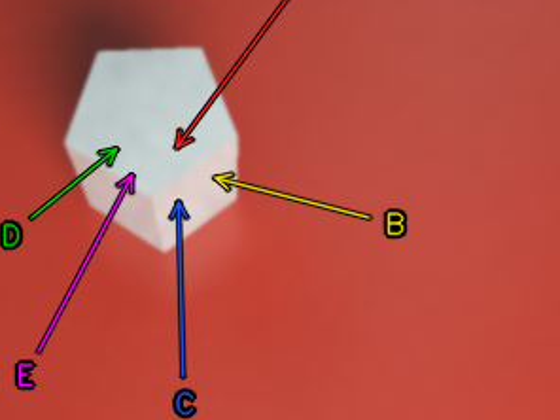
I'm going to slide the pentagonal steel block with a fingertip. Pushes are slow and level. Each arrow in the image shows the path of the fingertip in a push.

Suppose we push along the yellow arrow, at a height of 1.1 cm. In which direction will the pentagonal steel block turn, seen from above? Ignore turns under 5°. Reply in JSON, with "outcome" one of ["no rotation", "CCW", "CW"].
{"outcome": "no rotation"}
